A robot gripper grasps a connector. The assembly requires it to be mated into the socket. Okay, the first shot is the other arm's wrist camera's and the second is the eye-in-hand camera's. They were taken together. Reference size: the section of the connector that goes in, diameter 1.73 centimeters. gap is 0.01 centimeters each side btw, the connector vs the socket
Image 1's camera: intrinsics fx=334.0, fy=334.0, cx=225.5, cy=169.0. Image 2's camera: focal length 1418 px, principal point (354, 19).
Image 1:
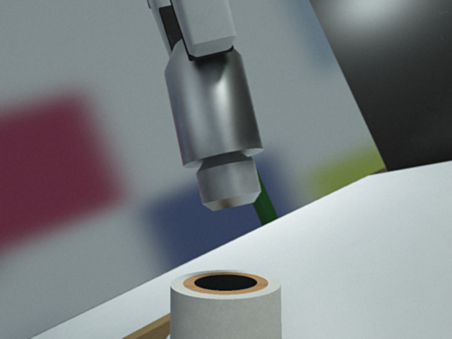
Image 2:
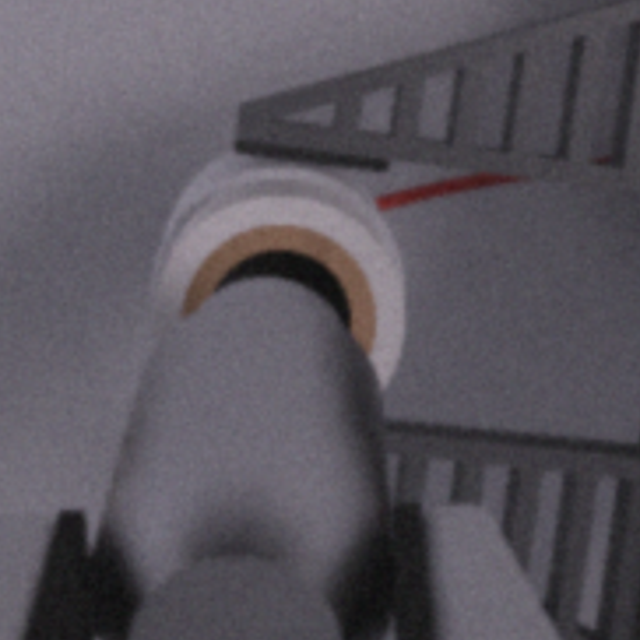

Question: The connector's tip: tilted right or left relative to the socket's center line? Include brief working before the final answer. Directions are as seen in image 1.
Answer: Tip at (233, 206)
30 mm back along its center line: (211, 106)
If it were straight, that would be at (233, 103)
The difference has a component of 21.2 px left
At about 3.4 px/mm, that's 21.2 / 3.4 = 6.2 mm
Its tail end leans asin(6.2 / 30) = 12° that way, so its tip points right
=> Right

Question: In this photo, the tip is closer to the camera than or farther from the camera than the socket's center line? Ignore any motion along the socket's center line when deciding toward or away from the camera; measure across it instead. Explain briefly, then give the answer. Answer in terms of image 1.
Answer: Image 1: tip at (233, 206), socket at (225, 282)
Image 2: tip at (266, 344), socket at (279, 321)
Let g be the gap along the axis, d the offset away from image 1's camera, and s the offset to the right in image 1
s ≈ 2.3 mm
In image 1 it looks 20.6 mm out along the axis: 0.97 g + 0.25 d = 20.6
In image 2 it looks -1.4 mm across the axis (right is positive): -0.98 d + 0.19 s = -1.4
Solving: g = 20.8 mm, d = 1.9 mm
=> Farther
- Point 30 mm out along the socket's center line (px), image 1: (225, 173)
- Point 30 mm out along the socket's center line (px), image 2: (281, 394)
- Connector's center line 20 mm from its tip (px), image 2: (256, 443)
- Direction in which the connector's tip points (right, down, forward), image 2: [-0.01, -0.23, 0.97]
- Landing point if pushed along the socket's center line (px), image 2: (266, 300)
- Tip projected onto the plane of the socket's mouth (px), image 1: (233, 280)

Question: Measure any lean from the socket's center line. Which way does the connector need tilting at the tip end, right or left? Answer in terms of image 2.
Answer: Left
